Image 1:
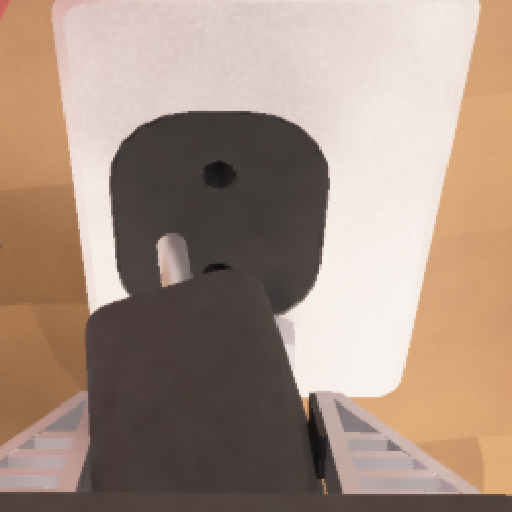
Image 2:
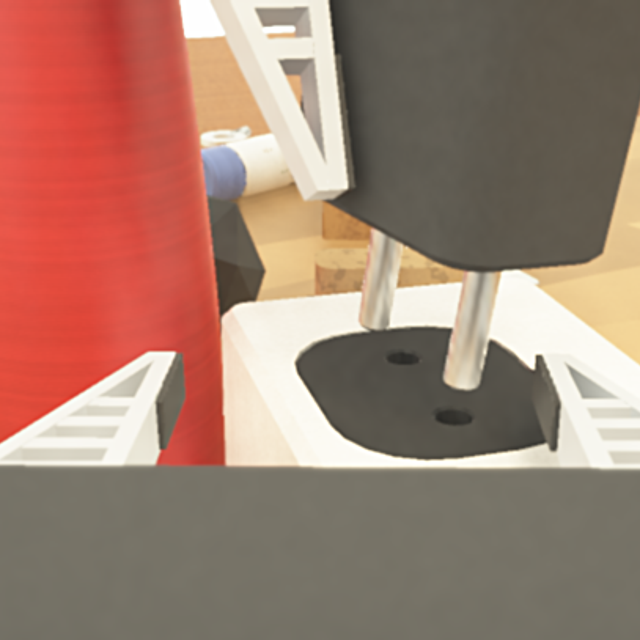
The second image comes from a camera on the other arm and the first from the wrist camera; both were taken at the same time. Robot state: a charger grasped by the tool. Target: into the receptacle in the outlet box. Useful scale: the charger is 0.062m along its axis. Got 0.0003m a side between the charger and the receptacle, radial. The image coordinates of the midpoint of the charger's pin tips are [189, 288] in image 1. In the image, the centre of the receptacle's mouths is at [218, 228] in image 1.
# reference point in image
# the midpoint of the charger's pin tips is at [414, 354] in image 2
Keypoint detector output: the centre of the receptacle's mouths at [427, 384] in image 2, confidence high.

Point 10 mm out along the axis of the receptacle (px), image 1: [218, 271]
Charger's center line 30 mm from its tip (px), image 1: [212, 440]
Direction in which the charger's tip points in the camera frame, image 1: [-0.10, -0.77, 0.63]
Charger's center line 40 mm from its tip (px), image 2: [472, 31]
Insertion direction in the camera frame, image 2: [-0.02, 0.90, 0.44]
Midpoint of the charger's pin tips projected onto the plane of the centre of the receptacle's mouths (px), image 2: [411, 405]
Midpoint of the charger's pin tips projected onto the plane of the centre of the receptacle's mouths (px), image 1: [190, 256]
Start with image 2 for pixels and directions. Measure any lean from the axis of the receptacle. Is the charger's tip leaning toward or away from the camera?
It's leaning toward the camera.
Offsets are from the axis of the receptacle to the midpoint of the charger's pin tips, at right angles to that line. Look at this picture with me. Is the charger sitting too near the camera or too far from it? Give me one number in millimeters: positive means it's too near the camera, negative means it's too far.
+6.8 mm
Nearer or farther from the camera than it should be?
nearer
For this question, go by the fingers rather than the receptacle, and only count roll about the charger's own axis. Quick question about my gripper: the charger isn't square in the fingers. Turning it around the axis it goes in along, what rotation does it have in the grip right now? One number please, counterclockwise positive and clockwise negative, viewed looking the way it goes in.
16°
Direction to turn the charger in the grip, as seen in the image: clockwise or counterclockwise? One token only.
clockwise
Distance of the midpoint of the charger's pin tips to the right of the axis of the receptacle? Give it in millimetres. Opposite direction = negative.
-1.9
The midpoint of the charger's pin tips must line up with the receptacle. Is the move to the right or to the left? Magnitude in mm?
Right, 1.9 mm
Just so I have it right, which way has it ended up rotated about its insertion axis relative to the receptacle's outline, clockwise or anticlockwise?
Anticlockwise
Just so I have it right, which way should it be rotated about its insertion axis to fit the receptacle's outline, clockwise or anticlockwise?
Clockwise
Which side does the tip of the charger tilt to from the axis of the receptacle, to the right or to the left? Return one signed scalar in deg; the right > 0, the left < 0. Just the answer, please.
-7
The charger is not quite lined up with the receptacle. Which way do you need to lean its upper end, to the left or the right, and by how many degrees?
To the left, 7°
